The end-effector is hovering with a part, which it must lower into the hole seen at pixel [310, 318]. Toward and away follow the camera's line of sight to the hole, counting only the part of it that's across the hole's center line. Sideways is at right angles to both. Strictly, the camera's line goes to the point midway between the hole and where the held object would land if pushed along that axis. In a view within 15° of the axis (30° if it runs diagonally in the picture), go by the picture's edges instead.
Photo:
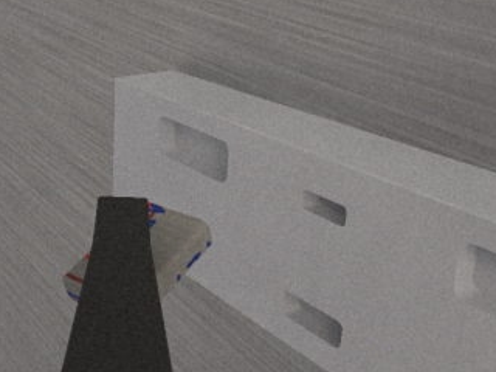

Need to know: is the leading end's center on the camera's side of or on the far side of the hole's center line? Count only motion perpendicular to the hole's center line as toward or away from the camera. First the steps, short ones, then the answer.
Leading end at (176, 221), hole at (310, 318)
Gap along the axis ≈ 40.5 mm
Pushed straight in, it lands at (308, 185)
Its miss has a component of 47.4 px towards the camera
Scale that way ≈ 2.88 px/mm
Offset = 47.4 / 2.88 = 16.5 mm
So: camera's side
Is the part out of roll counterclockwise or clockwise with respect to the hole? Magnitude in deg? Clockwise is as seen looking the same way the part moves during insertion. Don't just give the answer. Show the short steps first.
Across its leading end, its midline runs from (143, 209) to (211, 233)
Matched to the hole, that would run from (143, 210) to (211, 232)
So it's rolled about 1° clockwise
So: 1 deg clockwise
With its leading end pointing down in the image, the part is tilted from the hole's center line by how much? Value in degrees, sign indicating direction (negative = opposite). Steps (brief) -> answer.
Leading end at (176, 221)
10 mm back along its center line: (147, 250)
If it were straight, that would be at (137, 231)
The difference has a component of 21.1 px down in the image
At about 4.89 px/mm, that's 21.1 / 4.89 = 4.3 mm
Its back end leans asin(4.3 / 10) = 25° that way, so its leading end points up in the image
So: -25
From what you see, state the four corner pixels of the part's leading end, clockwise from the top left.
(140, 198), (208, 221), (213, 245), (146, 220)
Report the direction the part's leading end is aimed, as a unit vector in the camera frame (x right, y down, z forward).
[0.65, -0.53, 0.55]
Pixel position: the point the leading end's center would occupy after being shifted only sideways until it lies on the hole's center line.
(183, 369)
